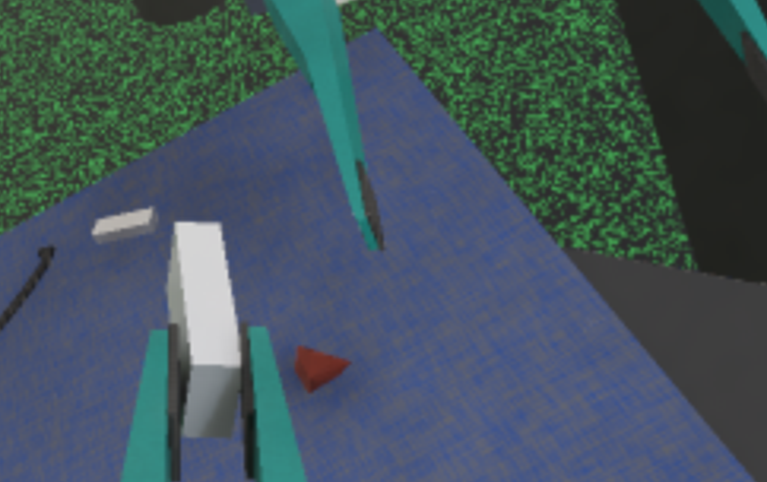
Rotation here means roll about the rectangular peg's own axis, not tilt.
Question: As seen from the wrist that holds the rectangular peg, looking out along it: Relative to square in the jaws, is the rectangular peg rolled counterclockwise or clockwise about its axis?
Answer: clockwise

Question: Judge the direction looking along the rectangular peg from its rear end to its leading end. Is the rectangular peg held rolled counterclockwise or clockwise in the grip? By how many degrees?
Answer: clockwise, 8 degrees

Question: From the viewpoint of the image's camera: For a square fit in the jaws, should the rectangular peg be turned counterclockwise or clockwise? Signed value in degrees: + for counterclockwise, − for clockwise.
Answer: 8
